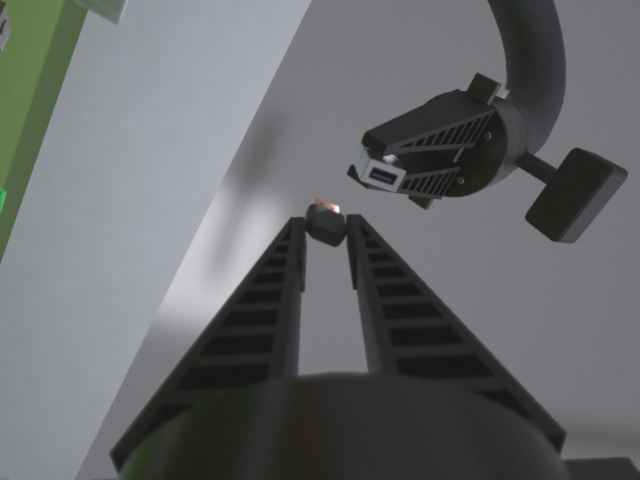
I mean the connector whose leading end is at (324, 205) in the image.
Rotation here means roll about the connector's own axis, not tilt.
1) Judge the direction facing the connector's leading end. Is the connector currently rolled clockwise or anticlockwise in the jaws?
Anticlockwise

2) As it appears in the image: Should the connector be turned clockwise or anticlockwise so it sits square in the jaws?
Anticlockwise

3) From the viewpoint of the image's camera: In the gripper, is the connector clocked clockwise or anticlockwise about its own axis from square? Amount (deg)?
Clockwise, 27 deg

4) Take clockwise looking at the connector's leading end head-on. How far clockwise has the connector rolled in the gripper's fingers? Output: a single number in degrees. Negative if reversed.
-27
